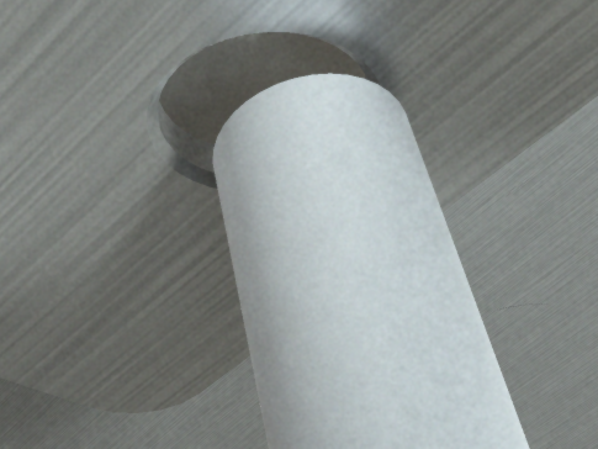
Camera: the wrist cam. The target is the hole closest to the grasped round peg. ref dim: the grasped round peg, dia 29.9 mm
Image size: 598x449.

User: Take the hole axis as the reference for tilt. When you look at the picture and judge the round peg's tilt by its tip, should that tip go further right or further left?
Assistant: The tip should go further right.
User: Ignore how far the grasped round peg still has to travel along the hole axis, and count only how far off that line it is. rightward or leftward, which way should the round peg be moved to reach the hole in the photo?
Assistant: leftward
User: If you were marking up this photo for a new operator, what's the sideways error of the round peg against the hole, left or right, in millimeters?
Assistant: Right, 6.1 mm
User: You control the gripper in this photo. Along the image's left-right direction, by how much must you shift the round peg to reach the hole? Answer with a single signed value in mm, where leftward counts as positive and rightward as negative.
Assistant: +6.1 mm
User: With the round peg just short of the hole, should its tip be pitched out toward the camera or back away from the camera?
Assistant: Out toward the camera
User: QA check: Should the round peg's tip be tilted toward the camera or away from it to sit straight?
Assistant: The tip should be tilted 3.3° toward the camera.
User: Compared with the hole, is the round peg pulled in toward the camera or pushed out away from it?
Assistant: Pushed out
